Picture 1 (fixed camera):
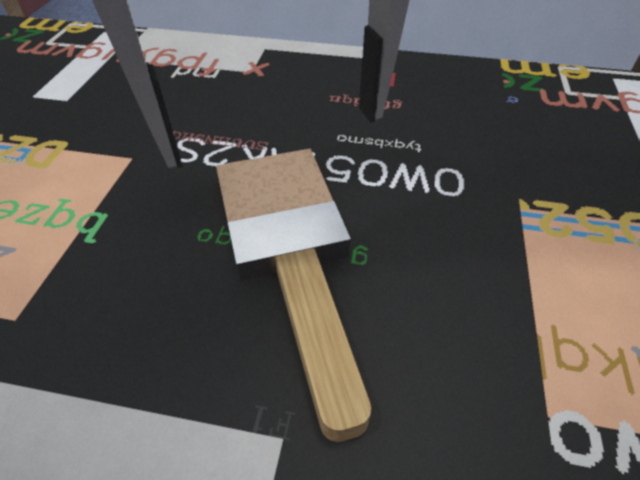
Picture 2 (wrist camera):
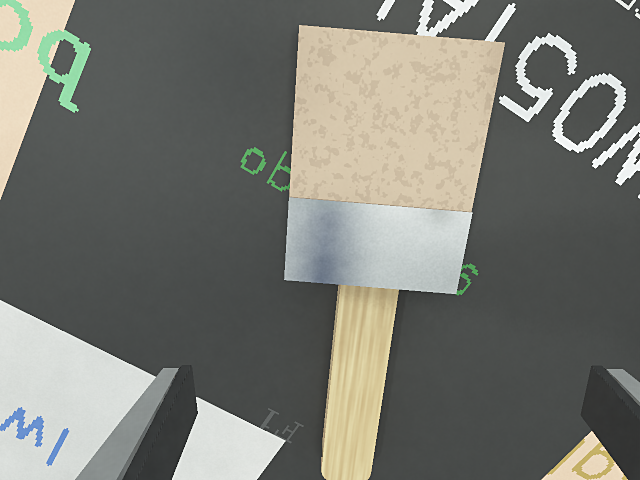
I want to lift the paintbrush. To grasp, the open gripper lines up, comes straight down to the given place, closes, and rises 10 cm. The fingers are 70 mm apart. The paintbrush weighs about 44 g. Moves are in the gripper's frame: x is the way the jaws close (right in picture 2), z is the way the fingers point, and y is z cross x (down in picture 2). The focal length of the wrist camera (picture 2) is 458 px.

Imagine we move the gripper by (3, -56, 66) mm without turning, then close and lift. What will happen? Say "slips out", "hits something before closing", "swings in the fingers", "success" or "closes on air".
success

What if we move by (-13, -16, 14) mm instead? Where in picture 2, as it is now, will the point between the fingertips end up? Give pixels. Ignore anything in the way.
(316, 273)
